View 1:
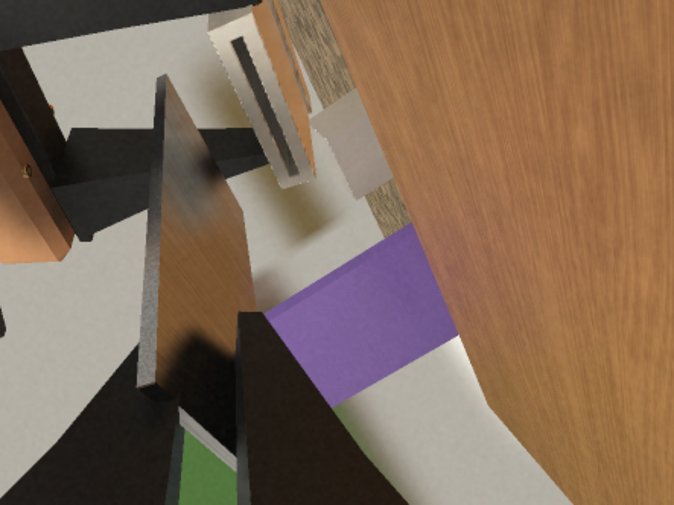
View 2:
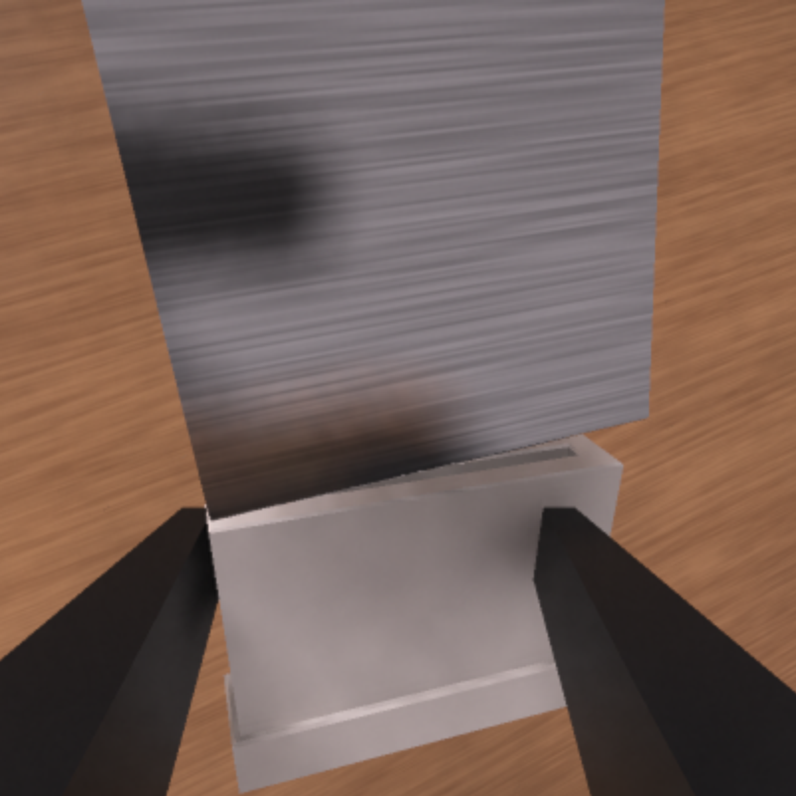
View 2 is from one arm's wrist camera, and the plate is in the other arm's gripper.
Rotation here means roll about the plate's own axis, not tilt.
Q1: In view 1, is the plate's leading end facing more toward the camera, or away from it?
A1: Away

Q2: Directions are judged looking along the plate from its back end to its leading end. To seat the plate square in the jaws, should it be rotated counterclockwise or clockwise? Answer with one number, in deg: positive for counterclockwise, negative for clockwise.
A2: -26

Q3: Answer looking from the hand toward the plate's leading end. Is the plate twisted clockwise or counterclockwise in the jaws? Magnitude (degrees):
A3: Counterclockwise, 26 degrees

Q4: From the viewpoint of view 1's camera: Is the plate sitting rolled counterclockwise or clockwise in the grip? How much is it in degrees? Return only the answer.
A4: Counterclockwise, 26 degrees

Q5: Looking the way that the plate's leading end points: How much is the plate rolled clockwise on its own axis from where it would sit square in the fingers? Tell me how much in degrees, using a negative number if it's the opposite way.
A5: -26
